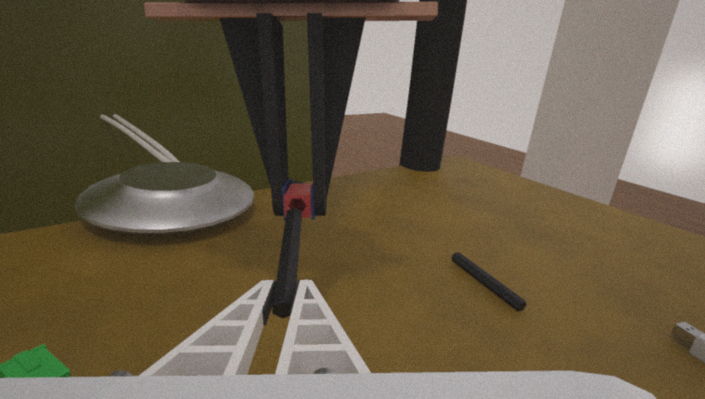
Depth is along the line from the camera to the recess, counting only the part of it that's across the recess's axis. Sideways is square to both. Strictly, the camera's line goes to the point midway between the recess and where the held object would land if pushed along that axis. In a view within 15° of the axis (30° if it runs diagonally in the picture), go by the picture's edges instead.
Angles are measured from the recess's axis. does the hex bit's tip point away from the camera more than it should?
no
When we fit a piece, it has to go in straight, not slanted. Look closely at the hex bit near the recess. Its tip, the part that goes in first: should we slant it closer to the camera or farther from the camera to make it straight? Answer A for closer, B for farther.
B
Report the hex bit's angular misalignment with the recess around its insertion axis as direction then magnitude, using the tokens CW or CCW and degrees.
CCW 23.1
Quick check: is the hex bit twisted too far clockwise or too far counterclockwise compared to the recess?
counterclockwise
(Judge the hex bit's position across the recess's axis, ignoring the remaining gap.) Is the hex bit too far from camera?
Yes
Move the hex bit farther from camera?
No
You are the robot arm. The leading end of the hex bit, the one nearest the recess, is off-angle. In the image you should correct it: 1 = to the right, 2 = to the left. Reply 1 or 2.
1
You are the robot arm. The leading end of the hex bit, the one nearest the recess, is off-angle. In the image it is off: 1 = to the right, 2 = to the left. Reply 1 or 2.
2
